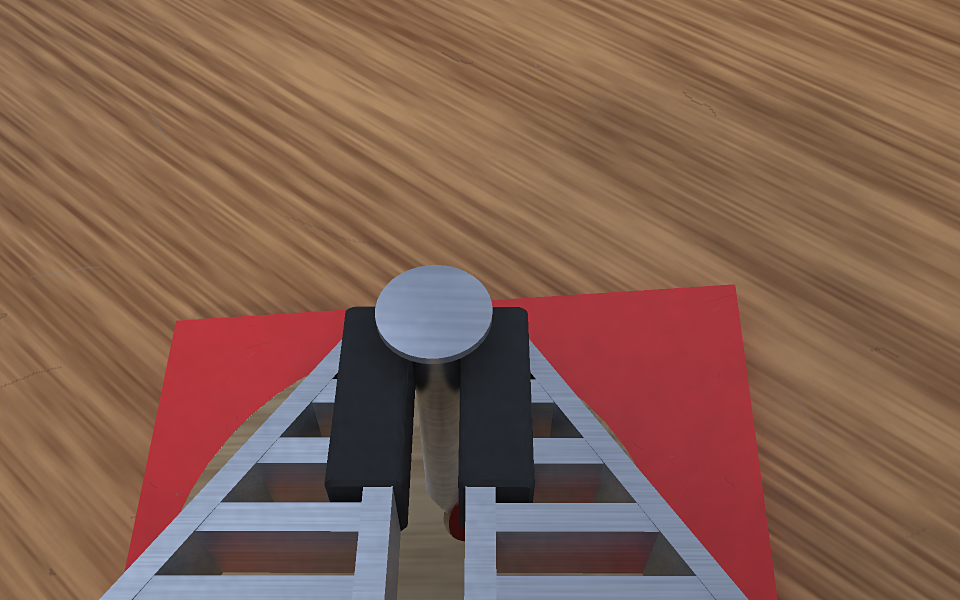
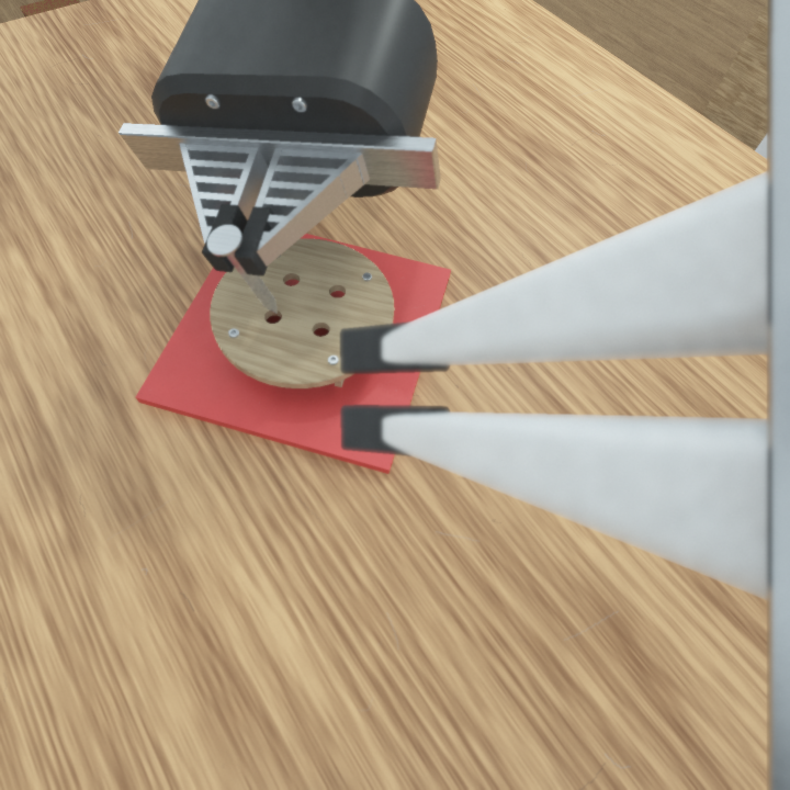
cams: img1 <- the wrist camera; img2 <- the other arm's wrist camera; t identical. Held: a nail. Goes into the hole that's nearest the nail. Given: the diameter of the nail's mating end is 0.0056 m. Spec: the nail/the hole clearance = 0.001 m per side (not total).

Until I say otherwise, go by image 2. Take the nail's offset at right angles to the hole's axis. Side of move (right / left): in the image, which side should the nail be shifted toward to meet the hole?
Left

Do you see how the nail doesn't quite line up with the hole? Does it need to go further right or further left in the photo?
It needs to go further left.

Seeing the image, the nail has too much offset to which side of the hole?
The right

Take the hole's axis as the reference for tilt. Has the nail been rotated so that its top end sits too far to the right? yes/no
no

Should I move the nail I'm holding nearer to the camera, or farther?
I should move it farther.

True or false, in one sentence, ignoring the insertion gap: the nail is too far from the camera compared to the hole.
False, it is not too far from the camera.

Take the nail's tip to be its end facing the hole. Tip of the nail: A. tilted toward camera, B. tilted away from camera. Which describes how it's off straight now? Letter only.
B
